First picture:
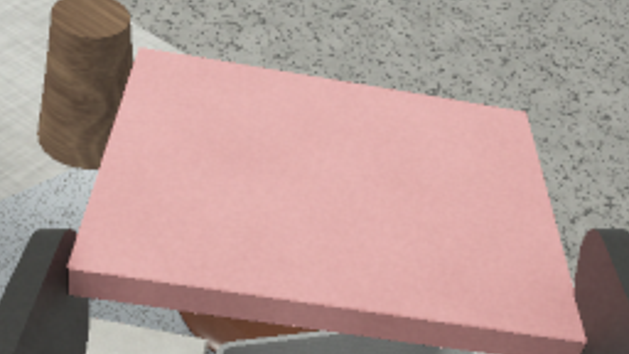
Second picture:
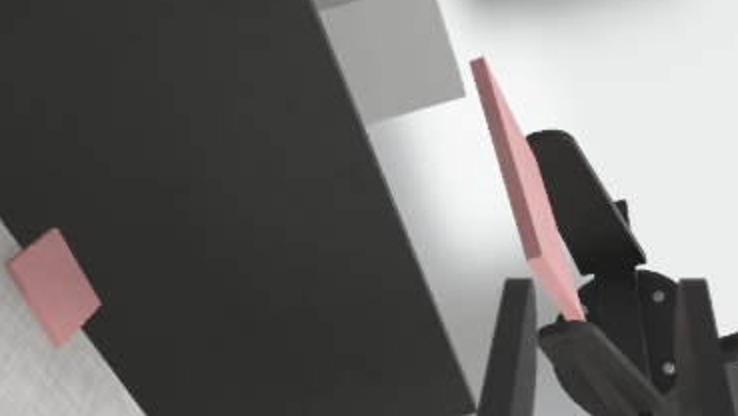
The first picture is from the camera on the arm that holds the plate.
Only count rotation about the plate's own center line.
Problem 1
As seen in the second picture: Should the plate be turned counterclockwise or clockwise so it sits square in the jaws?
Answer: clockwise

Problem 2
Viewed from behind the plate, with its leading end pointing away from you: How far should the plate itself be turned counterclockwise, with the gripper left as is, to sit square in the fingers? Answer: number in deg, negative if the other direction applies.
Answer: 10

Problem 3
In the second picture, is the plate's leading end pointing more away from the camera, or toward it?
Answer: toward

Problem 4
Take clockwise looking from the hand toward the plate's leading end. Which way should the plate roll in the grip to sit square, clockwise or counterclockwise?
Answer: counterclockwise

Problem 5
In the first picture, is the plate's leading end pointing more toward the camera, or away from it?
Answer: away
